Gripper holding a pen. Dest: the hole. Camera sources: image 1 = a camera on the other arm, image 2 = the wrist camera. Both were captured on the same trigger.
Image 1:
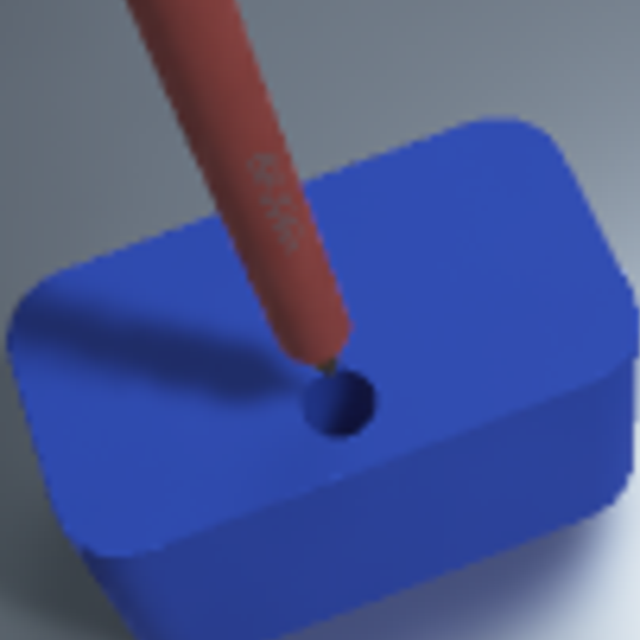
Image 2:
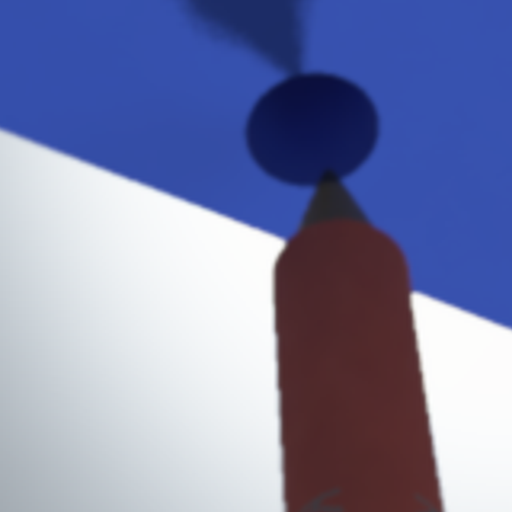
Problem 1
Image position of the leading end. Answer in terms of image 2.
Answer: (328, 174)
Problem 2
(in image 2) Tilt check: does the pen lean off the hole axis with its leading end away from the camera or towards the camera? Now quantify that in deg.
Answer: 1 degree away
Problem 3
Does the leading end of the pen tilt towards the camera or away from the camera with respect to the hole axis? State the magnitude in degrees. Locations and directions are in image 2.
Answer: 1 degree away
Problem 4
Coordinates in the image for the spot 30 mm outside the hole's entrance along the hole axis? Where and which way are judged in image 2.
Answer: (363, 365)
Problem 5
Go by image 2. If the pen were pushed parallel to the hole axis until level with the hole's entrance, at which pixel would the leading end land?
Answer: (317, 123)
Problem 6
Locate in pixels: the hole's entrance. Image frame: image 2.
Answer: (312, 130)
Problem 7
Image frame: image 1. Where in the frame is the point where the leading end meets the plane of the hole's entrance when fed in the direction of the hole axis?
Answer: (338, 398)
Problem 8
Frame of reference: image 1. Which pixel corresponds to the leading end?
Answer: (331, 374)
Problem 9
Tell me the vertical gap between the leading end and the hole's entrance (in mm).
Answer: 7.3
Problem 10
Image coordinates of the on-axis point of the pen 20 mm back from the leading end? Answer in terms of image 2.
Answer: (345, 332)
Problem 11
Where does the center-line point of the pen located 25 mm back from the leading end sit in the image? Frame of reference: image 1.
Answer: (295, 287)
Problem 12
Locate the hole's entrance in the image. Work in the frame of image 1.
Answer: (339, 403)
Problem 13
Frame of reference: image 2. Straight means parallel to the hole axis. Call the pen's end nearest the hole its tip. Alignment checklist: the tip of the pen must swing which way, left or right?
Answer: left
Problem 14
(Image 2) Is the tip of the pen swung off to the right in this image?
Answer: Yes.
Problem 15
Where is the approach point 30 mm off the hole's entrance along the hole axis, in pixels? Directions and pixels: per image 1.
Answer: (309, 293)
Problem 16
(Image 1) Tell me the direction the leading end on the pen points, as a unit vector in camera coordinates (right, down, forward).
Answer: [0.09, 0.48, 0.88]
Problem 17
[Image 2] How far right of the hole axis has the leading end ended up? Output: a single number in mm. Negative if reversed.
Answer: +0.5
